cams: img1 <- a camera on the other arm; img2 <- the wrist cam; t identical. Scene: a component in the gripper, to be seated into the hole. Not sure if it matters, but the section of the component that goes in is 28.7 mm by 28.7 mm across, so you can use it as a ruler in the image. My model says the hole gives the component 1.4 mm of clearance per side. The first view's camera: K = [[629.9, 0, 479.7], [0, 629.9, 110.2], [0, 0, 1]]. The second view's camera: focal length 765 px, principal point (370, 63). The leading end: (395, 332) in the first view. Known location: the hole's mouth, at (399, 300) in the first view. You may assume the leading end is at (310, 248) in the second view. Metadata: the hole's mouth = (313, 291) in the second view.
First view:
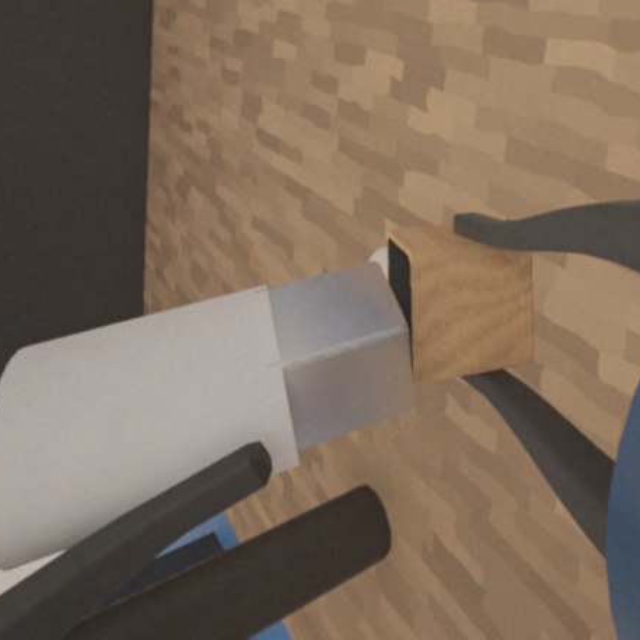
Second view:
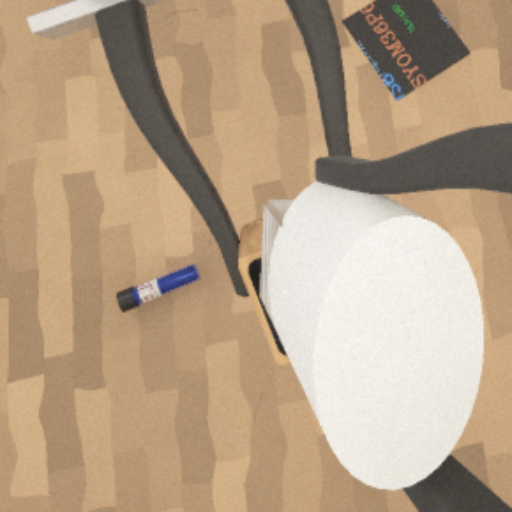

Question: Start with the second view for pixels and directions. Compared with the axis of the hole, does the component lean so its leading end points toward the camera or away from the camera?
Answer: Away

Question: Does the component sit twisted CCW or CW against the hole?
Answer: It sits twisted 23° CW.

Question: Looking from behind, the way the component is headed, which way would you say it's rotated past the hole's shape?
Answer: Clockwise.

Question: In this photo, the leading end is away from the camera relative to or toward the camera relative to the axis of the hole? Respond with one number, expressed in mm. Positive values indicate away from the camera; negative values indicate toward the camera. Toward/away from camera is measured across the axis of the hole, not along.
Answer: -14.4

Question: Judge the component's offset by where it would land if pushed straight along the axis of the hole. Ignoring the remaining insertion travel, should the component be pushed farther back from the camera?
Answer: Yes.

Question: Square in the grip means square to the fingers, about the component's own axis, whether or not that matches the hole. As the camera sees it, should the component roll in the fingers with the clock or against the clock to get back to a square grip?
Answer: against the clock
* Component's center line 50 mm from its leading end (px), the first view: (190, 395)
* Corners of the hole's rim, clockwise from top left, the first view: (387, 235), (410, 257), (413, 376), (389, 336)
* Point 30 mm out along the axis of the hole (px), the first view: (290, 313)
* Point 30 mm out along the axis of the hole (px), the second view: (322, 334)
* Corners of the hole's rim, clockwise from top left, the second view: (244, 263), (345, 223), (380, 318), (281, 359)
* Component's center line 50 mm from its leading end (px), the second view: (354, 298)
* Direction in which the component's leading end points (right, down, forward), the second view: [-0.28, 0.00, 0.96]
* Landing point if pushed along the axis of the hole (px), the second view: (309, 244)
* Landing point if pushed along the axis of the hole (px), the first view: (410, 329)

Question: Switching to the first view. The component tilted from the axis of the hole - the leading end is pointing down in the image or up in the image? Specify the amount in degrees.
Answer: Up, 9°
